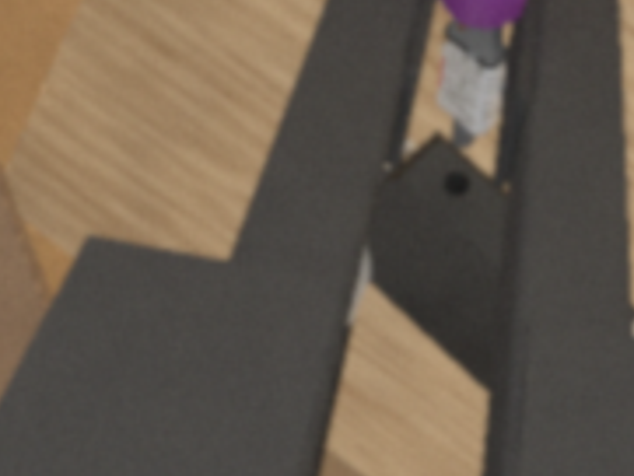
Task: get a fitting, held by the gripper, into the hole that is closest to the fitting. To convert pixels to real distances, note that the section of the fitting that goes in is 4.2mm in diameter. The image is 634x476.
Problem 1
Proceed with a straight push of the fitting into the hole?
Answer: Not yet. Tilt the fitting's back end 4° right, pivoting on its tip. Move the fitting 1 mm right. Then slide it straight in.
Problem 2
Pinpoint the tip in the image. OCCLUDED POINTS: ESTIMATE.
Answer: (462, 139)
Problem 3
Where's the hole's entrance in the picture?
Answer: (457, 183)
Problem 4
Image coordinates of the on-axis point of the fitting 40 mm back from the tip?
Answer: (480, 15)
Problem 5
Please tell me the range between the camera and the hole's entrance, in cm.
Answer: 21.7 cm
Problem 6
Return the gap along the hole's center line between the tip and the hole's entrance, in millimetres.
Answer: 18 mm
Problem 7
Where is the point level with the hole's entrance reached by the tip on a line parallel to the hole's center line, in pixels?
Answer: (449, 181)
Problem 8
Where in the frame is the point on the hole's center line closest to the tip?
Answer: (471, 141)
